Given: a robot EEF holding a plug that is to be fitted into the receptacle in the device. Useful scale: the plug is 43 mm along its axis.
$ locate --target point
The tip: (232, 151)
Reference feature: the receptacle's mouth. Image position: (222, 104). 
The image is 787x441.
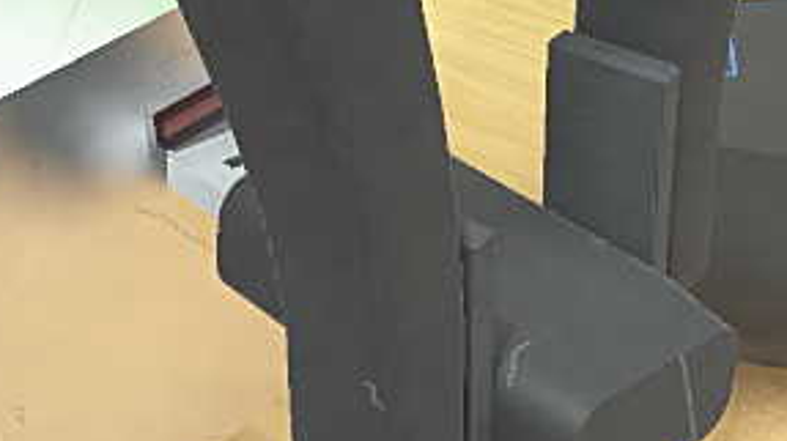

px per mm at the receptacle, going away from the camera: 8.3
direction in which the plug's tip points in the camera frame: [-0.62, -0.35, 0.70]
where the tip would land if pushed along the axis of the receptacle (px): (219, 145)

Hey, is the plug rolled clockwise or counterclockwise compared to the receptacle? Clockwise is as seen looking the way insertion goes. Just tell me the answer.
clockwise

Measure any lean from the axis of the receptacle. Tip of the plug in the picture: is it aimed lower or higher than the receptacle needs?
higher

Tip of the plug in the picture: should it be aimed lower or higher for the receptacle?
lower

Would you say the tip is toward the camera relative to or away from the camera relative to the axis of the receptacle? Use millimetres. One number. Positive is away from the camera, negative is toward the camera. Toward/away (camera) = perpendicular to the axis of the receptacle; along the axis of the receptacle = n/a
2

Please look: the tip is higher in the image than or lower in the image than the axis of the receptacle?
lower

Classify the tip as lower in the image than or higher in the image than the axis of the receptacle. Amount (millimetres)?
lower, 3 mm
